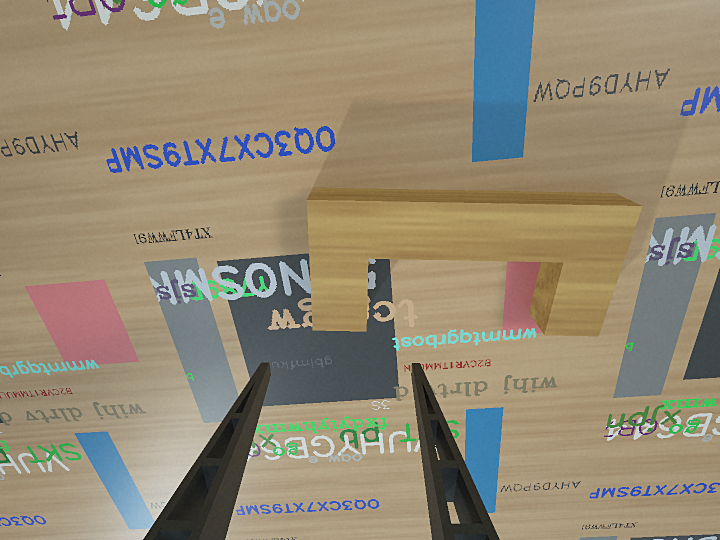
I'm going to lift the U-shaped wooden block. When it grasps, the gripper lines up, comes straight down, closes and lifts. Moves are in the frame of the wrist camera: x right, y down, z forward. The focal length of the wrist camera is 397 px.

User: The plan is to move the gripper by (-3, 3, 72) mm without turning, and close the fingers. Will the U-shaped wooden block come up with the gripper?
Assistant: No

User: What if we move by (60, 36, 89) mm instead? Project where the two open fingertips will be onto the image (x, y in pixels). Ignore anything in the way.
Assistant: (401, 391) and (491, 391)

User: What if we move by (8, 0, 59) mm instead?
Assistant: (309, 341) and (411, 341)

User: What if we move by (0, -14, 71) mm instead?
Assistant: (298, 312) and (395, 312)
